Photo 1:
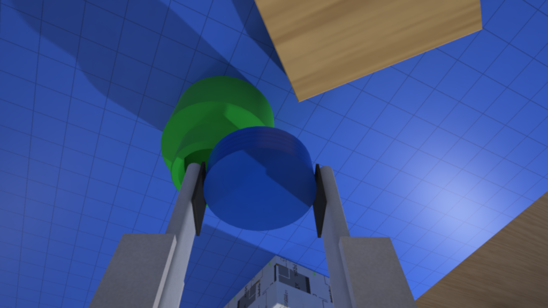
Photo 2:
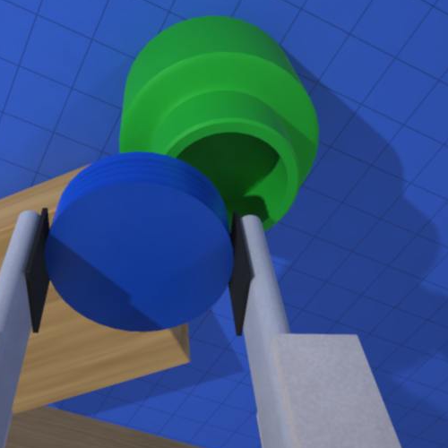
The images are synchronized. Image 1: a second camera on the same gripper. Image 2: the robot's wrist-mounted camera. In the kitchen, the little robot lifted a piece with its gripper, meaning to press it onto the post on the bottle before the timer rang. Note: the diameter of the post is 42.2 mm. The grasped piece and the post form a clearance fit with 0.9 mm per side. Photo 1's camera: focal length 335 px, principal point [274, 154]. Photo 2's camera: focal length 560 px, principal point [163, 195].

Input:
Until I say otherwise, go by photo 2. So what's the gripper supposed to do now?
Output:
Tilt the piece's back end 3° further from the camera, pivoting on its leading end. Shift the piece 24.7 mm to the right and 7.4 mm nearer to the camera. Then guide it straight on.
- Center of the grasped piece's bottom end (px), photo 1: [260, 169]
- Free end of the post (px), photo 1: [212, 177]
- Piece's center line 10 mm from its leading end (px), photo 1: [260, 184]
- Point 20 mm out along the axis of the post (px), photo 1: [206, 205]
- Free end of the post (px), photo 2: [226, 186]
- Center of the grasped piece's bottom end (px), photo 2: [141, 228]
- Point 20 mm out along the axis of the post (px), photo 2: [234, 229]
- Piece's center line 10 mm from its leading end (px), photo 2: [140, 249]
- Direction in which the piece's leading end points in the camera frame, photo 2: [0.01, -0.52, 0.85]
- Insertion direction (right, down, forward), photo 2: [-0.01, -0.56, 0.83]
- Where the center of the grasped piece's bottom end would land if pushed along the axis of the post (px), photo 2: [142, 214]
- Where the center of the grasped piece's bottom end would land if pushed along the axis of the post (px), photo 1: [260, 161]
